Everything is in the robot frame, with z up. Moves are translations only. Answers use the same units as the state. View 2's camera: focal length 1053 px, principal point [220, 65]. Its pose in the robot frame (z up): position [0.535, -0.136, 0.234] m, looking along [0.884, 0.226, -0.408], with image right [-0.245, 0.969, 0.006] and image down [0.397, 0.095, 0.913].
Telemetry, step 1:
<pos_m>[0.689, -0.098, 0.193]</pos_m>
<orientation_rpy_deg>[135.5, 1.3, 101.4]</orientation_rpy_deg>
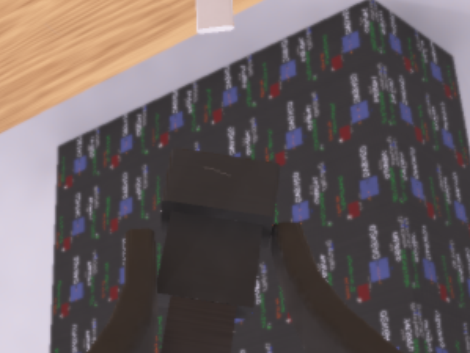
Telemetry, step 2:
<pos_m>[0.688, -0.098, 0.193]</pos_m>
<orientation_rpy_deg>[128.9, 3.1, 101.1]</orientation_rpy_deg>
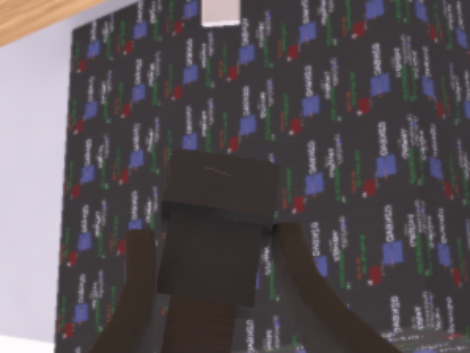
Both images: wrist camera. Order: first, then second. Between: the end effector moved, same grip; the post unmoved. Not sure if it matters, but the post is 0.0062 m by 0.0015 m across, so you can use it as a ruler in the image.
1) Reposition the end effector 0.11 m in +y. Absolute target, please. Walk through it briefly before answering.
Now at [0.688, -0.098, 0.193]
Move by [0.000, 0.110, 0.000]
x: 0.688 + 0.000 = 0.688
y: -0.098 + 0.110 = 0.012
z: 0.193 + 0.000 = 0.193
=> [0.688, 0.012, 0.193]
